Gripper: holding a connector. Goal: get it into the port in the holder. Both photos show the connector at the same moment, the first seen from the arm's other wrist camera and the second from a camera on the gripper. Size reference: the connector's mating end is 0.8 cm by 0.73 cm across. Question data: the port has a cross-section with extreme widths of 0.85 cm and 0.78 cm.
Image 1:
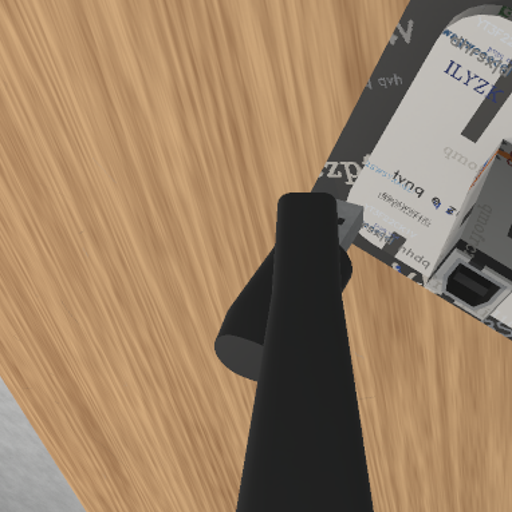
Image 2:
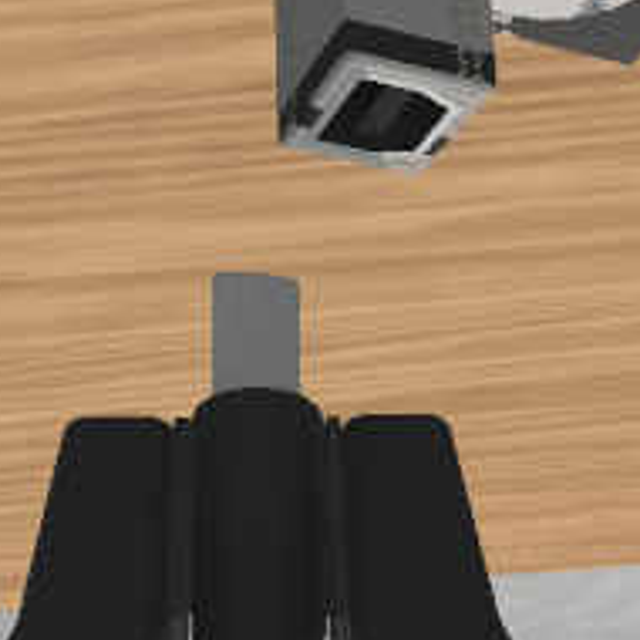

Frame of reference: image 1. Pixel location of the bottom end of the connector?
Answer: (342, 215)
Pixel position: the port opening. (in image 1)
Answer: (469, 287)
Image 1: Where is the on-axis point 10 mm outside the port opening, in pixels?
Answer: (455, 325)
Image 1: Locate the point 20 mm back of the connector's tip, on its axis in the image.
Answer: (296, 287)
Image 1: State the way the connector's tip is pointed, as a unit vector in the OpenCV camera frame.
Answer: [0.38, -0.61, 0.69]
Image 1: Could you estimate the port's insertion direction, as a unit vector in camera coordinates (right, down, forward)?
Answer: [0.38, -0.62, 0.69]
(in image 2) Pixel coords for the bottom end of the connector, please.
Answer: (256, 294)
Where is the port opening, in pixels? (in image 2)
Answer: (384, 119)
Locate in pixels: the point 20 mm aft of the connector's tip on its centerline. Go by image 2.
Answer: (257, 508)
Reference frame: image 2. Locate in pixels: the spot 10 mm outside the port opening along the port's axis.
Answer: (390, 236)
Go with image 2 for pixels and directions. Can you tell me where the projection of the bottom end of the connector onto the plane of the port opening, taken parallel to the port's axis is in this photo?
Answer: (256, 281)
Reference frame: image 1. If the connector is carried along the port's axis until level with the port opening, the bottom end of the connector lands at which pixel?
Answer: (345, 211)
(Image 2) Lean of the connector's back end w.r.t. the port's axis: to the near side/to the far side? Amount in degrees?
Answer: 0°
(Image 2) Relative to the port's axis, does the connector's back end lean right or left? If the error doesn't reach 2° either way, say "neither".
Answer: neither
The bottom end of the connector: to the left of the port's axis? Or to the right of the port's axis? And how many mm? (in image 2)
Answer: 10.7 mm left
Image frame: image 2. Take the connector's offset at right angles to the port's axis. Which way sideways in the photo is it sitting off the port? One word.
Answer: left
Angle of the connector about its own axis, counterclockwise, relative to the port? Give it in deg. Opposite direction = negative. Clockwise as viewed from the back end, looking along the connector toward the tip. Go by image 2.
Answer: 22
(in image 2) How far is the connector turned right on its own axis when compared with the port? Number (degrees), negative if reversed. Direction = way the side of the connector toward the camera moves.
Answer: -22
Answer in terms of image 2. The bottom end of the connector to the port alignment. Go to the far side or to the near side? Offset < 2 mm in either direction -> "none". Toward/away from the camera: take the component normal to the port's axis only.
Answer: near side
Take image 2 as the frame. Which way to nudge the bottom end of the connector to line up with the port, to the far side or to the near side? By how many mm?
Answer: 24.1 mm to the near side
